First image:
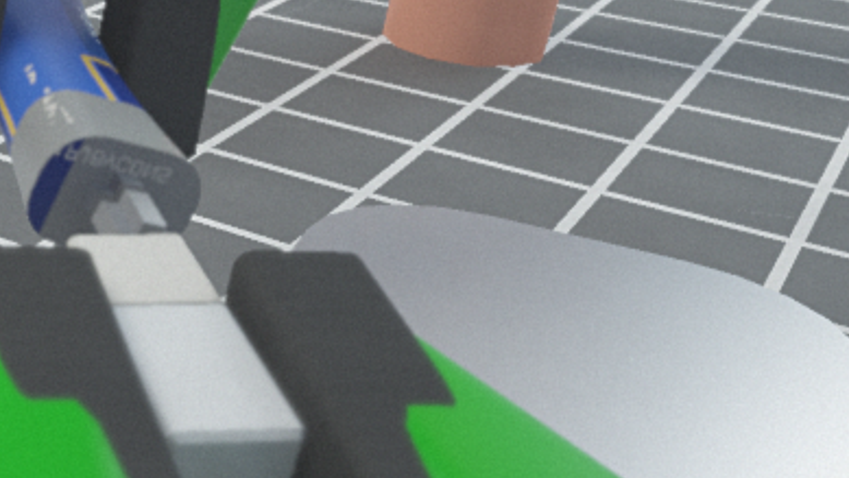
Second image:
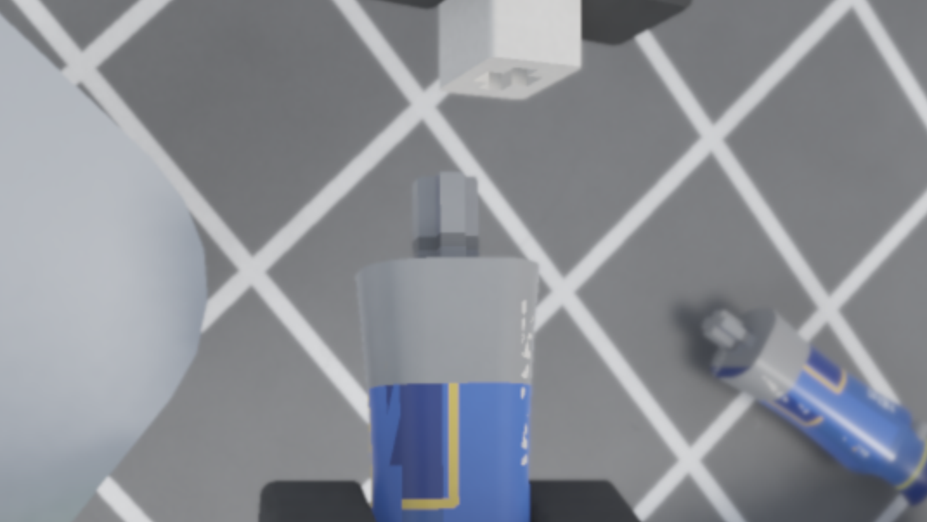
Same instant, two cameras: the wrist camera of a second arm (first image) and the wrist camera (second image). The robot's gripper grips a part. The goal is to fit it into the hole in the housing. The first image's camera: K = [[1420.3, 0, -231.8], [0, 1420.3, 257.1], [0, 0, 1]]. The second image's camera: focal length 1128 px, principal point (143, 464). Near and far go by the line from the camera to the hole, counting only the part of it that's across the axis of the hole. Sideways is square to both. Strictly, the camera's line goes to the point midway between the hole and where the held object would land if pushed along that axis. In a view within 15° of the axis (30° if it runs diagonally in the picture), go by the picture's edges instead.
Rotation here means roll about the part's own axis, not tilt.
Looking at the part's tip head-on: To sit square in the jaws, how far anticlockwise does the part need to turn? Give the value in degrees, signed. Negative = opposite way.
3
